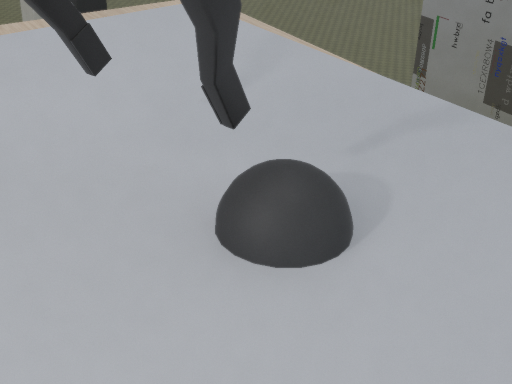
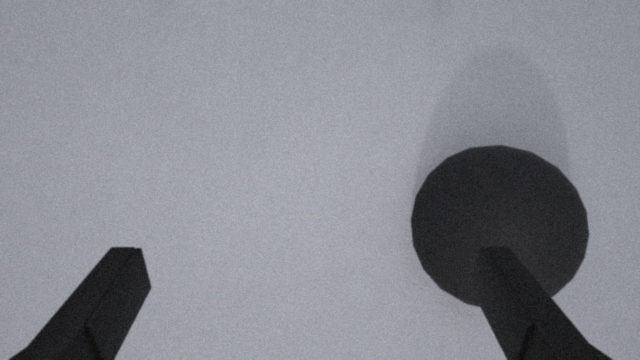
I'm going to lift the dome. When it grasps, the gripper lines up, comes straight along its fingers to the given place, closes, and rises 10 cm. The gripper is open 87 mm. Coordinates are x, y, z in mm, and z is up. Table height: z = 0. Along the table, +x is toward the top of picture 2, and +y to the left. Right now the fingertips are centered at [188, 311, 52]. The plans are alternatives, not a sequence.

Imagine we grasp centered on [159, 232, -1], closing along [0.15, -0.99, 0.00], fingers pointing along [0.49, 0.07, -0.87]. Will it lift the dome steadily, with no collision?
No.

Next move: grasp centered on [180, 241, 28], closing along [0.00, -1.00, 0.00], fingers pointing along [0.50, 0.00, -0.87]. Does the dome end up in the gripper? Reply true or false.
false
